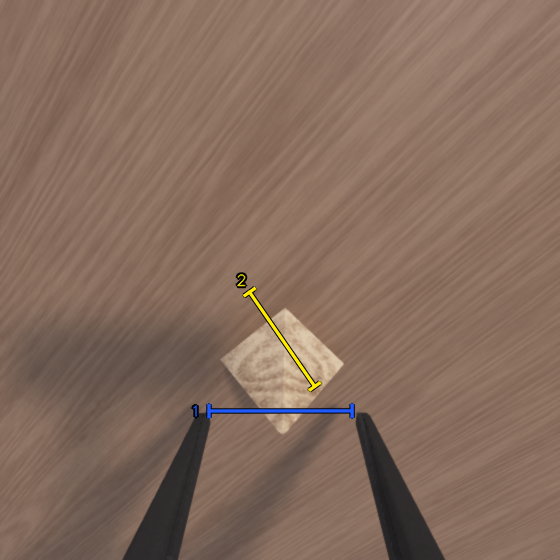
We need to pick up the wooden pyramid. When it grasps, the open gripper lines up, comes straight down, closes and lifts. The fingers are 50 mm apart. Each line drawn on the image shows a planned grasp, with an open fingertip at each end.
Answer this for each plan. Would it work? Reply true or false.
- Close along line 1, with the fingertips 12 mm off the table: false
